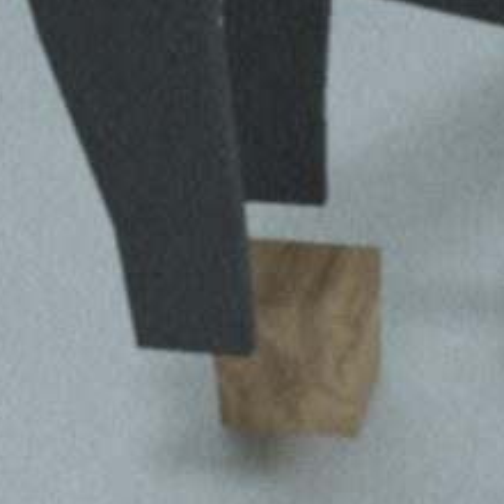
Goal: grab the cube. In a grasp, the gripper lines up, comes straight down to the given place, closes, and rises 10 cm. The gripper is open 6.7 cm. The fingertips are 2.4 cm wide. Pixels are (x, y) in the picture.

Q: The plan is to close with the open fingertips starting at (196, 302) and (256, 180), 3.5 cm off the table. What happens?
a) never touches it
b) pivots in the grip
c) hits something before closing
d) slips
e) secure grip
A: a
